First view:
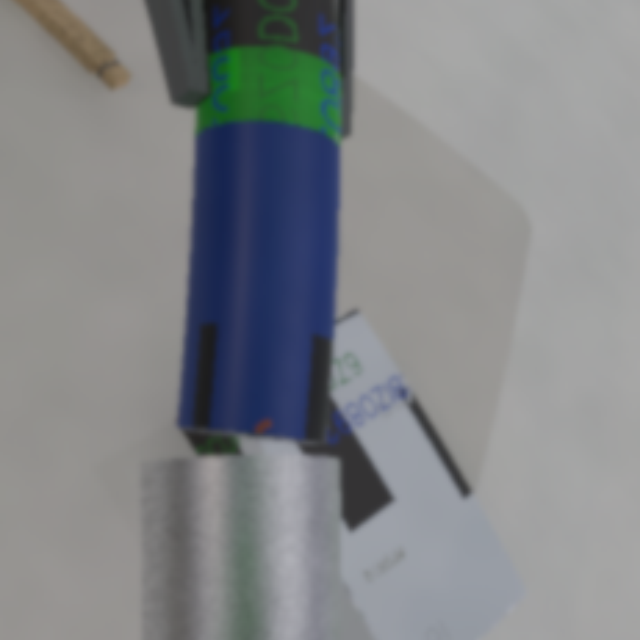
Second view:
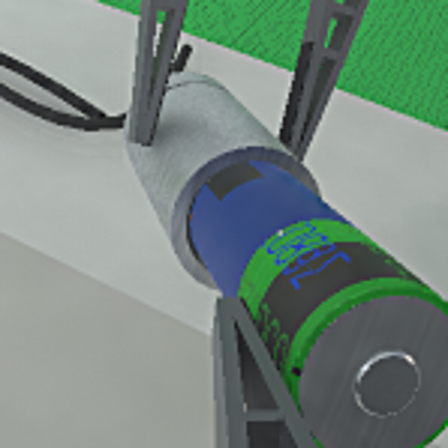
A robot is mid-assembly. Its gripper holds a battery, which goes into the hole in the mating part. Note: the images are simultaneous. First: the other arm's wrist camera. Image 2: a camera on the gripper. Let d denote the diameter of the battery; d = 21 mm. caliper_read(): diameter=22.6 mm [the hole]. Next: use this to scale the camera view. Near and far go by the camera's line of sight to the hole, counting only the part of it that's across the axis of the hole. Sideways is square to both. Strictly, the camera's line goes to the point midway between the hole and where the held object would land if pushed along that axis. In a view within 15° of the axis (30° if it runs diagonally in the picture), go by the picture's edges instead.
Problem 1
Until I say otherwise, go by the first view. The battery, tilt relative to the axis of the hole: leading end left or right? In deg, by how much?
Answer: 7 degrees left
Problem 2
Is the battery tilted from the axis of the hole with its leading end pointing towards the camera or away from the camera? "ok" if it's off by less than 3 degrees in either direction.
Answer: away
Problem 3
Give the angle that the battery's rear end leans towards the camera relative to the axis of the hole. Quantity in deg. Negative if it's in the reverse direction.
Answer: 4
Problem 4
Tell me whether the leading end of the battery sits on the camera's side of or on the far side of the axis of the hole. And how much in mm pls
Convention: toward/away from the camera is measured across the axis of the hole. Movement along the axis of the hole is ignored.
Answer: 1 mm to the camera's side
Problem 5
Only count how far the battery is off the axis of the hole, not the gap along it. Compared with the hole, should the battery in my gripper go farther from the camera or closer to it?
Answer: It should go farther from the camera.
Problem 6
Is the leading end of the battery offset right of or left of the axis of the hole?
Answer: right
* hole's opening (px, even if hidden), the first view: [239, 462]
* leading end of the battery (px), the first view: [250, 437]
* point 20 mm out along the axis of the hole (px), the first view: [233, 320]
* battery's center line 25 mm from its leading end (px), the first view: [263, 257]
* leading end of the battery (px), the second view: [249, 220]
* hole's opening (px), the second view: [248, 222]
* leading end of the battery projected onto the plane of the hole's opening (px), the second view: [244, 213]
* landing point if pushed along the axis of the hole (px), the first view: [251, 461]
